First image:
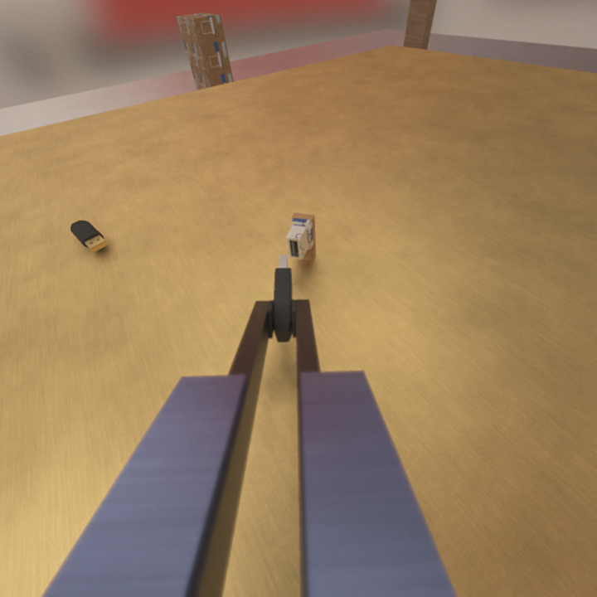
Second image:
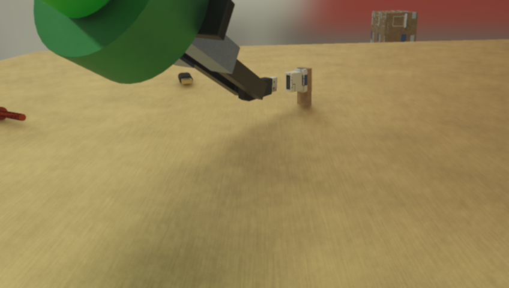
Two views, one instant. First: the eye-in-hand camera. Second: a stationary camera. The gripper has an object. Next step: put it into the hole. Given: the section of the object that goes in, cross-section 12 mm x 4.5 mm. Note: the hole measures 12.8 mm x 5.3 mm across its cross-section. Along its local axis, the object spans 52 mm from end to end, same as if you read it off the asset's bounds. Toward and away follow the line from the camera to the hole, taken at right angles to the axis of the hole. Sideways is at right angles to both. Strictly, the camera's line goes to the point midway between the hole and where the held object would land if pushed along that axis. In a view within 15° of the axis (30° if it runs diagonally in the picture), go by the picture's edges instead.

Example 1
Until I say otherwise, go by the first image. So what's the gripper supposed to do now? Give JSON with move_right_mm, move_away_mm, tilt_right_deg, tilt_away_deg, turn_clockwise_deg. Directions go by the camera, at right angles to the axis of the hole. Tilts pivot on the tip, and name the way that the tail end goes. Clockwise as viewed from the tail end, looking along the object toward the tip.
{"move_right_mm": 1.5, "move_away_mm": -0.1, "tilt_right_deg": -17, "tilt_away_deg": 11, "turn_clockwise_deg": -3}
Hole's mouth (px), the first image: (294, 248)
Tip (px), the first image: (283, 262)
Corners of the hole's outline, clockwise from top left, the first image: (289, 239), (297, 241), (299, 257), (291, 256)
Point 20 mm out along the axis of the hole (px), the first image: (282, 270)
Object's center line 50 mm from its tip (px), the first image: (282, 332)
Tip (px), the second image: (274, 83)
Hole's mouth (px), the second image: (288, 82)
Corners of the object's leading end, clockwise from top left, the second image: (273, 76), (277, 77), (276, 91), (272, 90)
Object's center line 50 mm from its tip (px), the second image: (243, 92)
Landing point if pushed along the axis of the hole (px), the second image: (287, 81)
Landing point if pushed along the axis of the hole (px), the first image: (291, 247)
